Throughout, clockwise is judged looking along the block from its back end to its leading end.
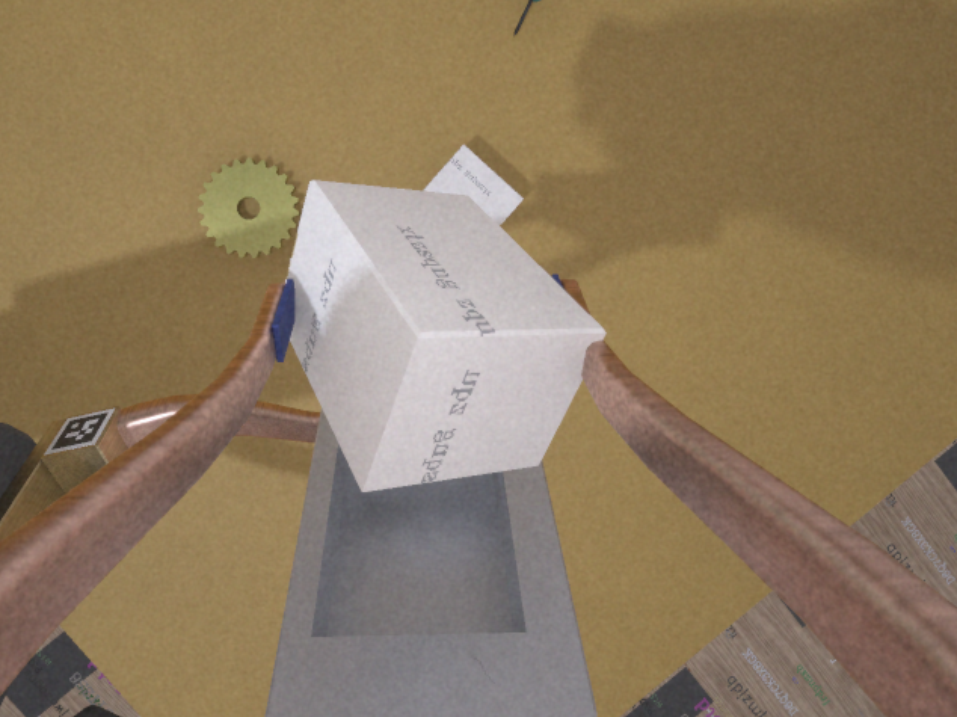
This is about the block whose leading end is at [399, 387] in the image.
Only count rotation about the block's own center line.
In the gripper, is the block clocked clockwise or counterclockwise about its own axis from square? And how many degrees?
counterclockwise, 26°
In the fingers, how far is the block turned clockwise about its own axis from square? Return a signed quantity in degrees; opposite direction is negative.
-26
